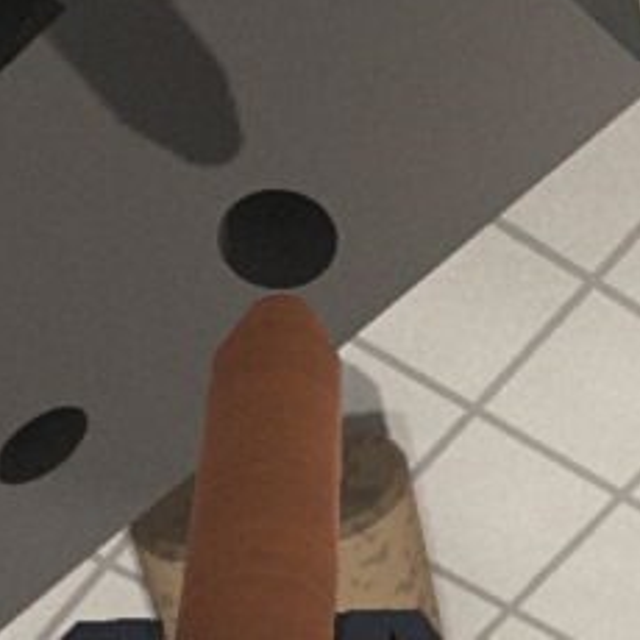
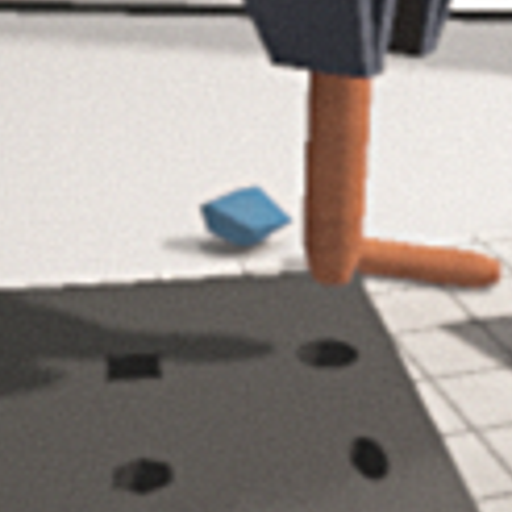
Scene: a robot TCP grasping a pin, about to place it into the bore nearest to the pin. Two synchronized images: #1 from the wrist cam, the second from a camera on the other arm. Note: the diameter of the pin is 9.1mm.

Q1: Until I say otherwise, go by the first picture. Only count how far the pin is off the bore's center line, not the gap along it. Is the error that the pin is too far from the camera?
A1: No
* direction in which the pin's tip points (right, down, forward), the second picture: [-0.03, 0.95, 0.32]
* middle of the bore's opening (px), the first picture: [277, 240]
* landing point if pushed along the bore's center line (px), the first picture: [294, 234]
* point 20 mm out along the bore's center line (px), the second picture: [329, 229]
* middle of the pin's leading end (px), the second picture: [330, 278]

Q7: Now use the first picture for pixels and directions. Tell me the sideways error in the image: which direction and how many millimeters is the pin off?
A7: Right, 1 mm

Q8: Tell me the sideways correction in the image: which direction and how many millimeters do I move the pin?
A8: Left, 1 mm
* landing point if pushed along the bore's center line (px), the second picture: [329, 349]
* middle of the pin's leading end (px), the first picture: [280, 324]
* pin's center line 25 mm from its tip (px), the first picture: [260, 582]
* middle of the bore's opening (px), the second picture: [327, 353]
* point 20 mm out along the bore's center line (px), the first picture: [251, 404]

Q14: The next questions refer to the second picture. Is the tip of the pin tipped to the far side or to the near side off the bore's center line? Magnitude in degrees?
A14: near side, 1.7 degrees
